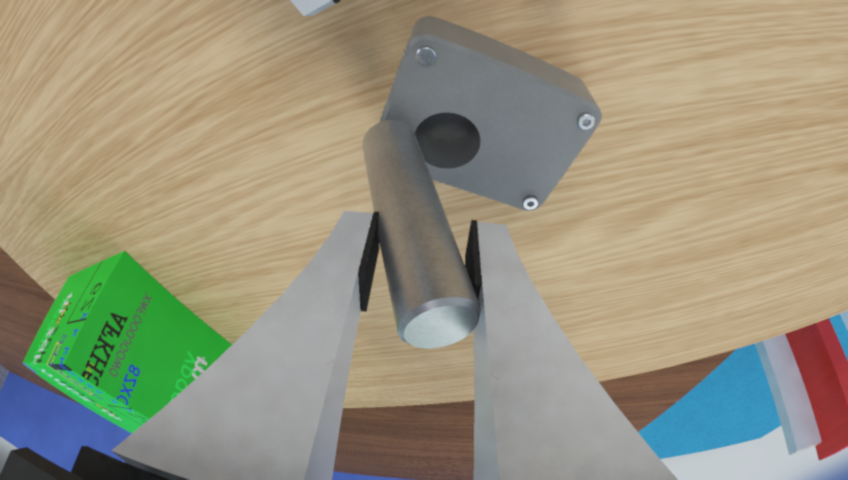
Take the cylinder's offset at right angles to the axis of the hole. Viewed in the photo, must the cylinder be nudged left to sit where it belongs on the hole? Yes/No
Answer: No
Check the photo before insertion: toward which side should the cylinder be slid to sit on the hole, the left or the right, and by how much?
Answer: The right, 16.9 mm
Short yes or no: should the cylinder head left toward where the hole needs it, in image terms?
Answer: No
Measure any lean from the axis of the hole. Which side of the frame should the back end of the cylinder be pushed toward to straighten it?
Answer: Left
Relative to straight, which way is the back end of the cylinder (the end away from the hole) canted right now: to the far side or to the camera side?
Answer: Camera side
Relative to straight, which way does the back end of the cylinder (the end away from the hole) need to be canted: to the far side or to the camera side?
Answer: Far side
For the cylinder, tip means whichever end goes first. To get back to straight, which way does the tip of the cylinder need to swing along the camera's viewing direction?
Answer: Toward the camera
